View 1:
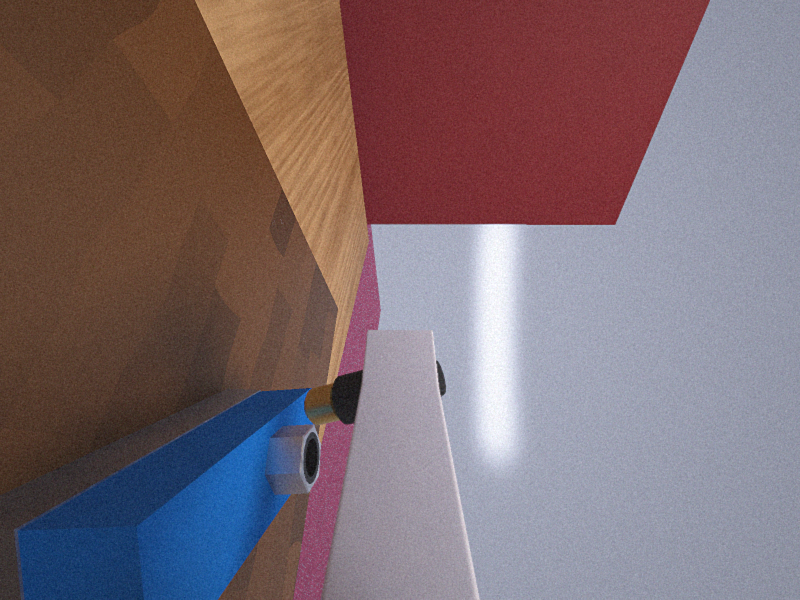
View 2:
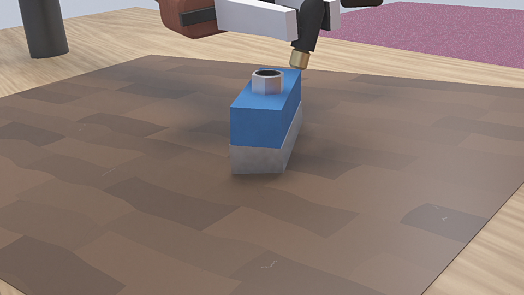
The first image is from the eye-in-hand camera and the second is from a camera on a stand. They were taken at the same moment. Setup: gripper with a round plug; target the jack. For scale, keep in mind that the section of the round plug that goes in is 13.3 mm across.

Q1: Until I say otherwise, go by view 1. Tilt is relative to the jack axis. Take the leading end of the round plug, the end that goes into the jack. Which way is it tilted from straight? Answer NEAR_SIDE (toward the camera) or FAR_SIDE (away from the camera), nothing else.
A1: FAR_SIDE
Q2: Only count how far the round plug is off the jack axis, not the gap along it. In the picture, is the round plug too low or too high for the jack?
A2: It's too high in the picture.
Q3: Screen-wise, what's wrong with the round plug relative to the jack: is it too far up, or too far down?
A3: It's too far up on the screen.
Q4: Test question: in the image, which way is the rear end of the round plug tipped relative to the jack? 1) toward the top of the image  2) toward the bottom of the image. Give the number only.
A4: 1
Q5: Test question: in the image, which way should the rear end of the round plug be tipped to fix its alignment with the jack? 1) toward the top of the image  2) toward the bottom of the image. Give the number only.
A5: 2
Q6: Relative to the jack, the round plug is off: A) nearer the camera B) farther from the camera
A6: A
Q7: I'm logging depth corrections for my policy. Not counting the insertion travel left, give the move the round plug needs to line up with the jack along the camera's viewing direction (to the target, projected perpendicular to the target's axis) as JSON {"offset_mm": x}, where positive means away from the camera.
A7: {"offset_mm": 11.1}
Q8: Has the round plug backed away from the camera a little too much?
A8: No
